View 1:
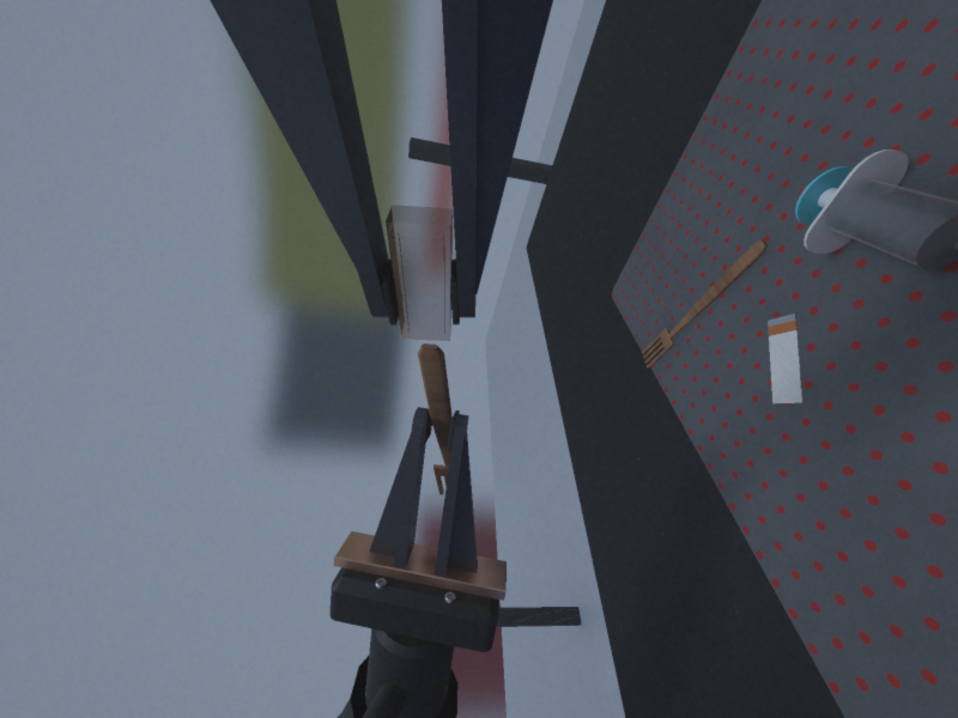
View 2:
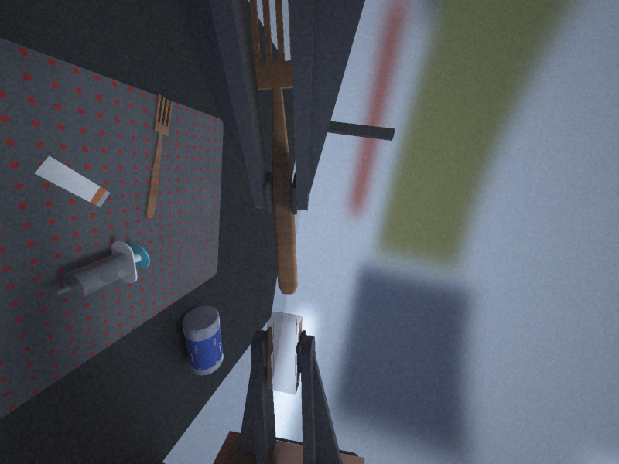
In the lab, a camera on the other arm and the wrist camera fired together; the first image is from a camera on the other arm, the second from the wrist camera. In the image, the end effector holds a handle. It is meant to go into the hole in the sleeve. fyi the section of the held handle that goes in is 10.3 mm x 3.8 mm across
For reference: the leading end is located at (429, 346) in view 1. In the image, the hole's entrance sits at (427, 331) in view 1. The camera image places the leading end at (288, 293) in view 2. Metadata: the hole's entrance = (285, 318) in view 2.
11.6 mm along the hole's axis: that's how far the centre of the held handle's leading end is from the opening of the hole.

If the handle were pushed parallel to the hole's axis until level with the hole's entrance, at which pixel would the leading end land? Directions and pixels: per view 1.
(428, 322)
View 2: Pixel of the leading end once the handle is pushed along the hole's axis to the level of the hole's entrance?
(287, 313)
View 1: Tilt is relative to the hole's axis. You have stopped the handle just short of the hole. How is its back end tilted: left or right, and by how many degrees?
Right, 4.5°
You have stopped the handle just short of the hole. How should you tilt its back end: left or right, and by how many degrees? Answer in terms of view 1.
Left, 4.5°
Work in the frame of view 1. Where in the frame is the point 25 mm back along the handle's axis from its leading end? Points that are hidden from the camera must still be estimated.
(436, 388)
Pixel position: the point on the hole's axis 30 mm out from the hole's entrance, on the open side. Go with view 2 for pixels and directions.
(286, 262)
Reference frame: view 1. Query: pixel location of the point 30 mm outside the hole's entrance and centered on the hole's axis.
(430, 386)
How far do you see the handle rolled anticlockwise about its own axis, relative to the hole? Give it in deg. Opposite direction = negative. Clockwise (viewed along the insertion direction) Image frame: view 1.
6.1
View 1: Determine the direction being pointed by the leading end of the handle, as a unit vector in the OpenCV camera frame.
[-0.02, -0.68, -0.73]
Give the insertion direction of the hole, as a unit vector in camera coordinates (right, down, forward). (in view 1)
[0.06, -0.68, -0.73]
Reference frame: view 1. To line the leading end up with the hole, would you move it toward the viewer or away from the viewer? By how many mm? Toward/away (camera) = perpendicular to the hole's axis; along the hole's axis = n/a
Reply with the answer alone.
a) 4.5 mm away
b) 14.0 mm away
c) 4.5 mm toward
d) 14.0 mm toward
c
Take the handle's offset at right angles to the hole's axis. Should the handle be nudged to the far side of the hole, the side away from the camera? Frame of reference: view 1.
No
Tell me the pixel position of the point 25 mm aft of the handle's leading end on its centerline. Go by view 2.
(285, 246)
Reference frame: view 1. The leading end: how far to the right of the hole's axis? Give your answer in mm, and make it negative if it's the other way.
0.6
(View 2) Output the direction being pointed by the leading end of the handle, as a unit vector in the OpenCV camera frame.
[0.03, 0.98, 0.19]
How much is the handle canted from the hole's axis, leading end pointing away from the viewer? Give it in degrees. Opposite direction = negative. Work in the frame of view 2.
-1.1
